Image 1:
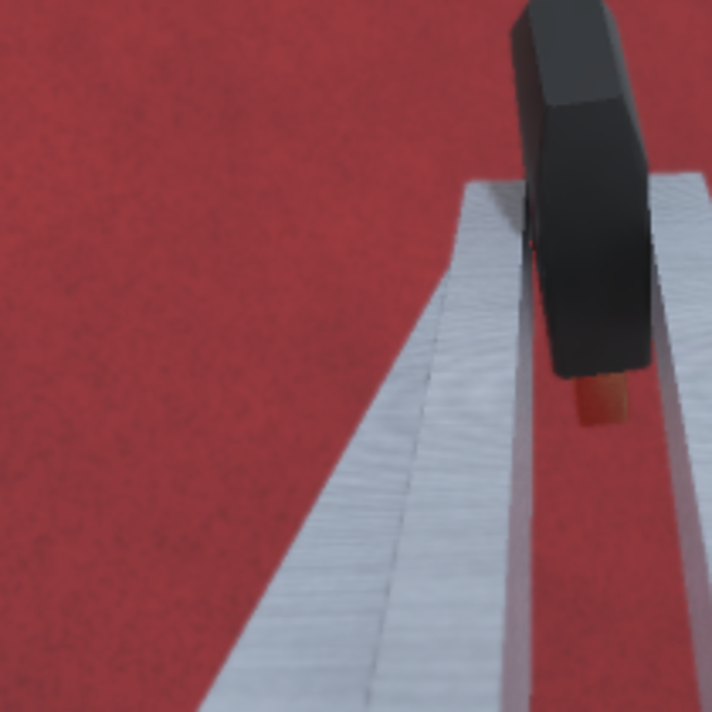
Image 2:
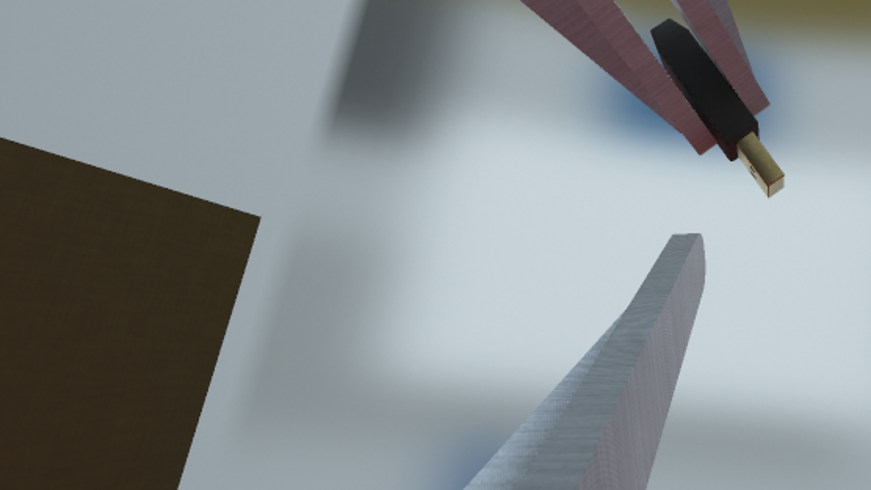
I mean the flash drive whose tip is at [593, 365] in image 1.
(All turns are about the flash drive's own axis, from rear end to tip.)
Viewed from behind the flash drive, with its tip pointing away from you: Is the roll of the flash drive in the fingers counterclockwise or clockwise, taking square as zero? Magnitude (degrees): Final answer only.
6 degrees counterclockwise
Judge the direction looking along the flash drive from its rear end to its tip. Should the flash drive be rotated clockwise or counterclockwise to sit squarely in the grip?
Clockwise
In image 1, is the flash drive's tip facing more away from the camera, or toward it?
Away
